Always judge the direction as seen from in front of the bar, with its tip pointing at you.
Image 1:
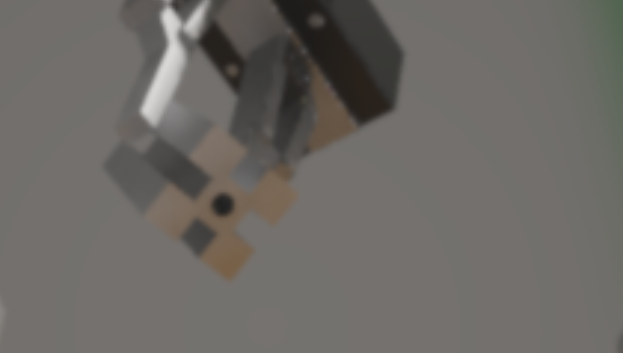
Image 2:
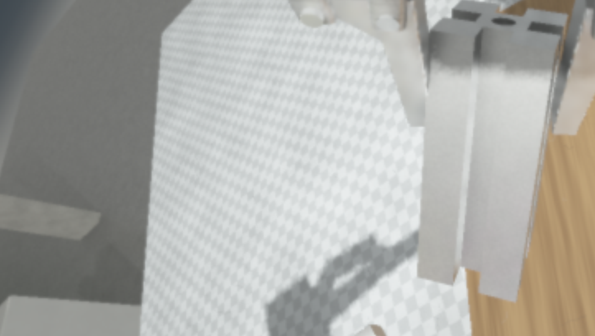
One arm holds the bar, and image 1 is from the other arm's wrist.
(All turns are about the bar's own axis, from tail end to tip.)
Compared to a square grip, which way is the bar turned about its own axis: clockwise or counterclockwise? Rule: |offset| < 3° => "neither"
counterclockwise
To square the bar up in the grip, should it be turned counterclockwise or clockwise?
clockwise
